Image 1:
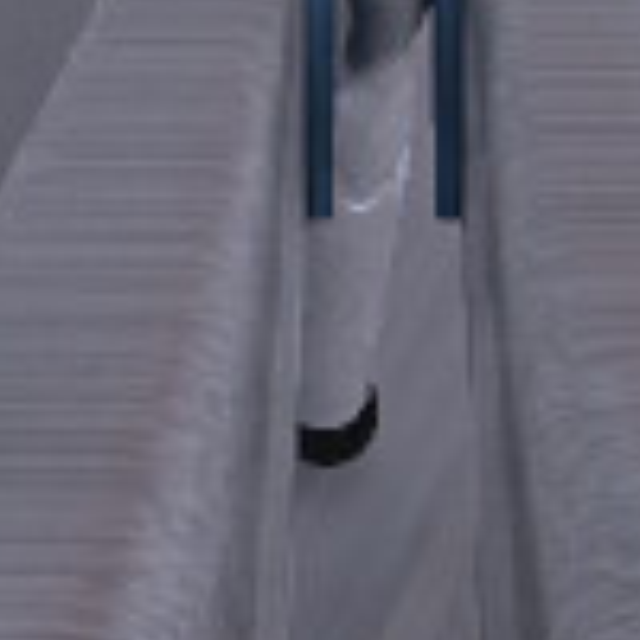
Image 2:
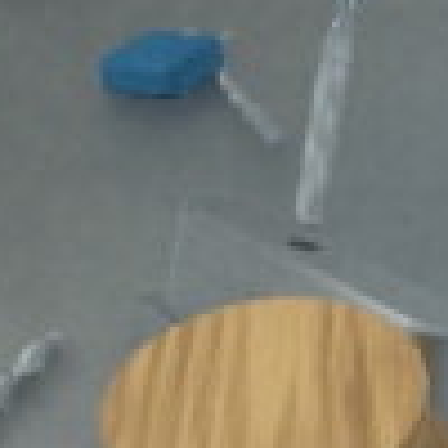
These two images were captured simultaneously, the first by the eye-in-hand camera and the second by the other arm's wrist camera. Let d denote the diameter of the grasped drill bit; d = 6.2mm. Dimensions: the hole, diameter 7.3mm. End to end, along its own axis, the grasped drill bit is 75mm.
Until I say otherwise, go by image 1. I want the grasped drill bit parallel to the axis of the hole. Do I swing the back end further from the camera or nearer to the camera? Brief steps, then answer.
If it were straight, the grasped drill bit would be seen about 23° from end-on
It's seen about 21° from end-on
Its back end leans 23 - 21 = 2° nearer to the camera, so its leading end points further from the camera
So: Further
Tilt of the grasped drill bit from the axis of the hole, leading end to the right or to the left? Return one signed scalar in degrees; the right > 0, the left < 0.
-3
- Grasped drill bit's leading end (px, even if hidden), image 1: [323, 385]
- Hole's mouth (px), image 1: [327, 410]
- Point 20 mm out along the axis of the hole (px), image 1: [328, 277]
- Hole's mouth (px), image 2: [304, 245]
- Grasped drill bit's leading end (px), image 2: [308, 222]
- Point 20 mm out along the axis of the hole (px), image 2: [324, 151]
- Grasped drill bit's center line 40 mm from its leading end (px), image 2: [341, 28]
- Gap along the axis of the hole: 4.9 mm
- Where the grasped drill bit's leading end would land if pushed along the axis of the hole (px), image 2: [303, 244]
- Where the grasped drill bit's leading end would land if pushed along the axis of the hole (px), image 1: [323, 415]
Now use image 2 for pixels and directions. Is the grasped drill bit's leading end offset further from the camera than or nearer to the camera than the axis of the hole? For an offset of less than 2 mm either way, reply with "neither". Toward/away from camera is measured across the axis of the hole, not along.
neither
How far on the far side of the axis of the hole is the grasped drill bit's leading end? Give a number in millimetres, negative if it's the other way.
0.3
